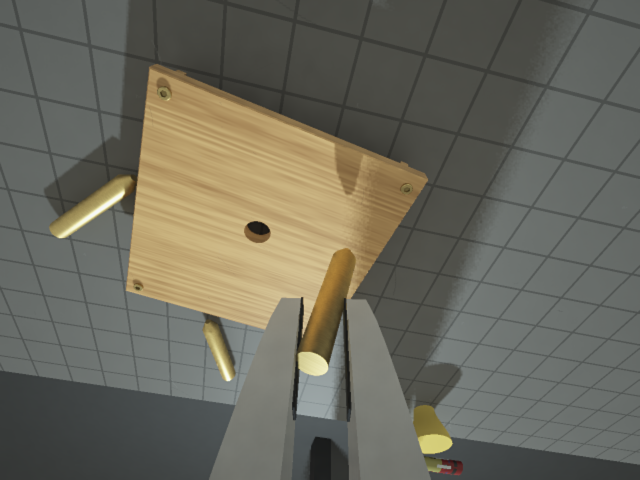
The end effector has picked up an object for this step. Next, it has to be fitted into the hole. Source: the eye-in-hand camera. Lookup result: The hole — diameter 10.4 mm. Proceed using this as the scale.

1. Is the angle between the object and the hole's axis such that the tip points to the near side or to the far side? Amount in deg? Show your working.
If it were straight, the object would be seen about 38° from end-on
It's seen about 36° from end-on
Its tail end leans 38 - 36 = 2° to the near side, so its tip points to the far side
So: 2 degrees to the far side

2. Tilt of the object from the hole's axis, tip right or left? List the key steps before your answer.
Tip at (346, 251)
30 mm back along its center line: (328, 308)
If it were straight, that would be at (350, 314)
The difference has a component of 22.8 px left
At about 3.41 px/mm, that's 22.8 / 3.41 = 6.7 mm
Its tail end leans asin(6.7 / 30) = 13° that way, so its tip points right
So: right

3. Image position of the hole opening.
(257, 232)

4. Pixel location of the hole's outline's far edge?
(257, 243)

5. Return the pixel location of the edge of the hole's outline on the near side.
(257, 221)

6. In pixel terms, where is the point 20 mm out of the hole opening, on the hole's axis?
(247, 265)

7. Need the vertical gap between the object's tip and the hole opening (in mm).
9.4

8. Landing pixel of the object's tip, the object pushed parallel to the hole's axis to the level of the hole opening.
(345, 236)
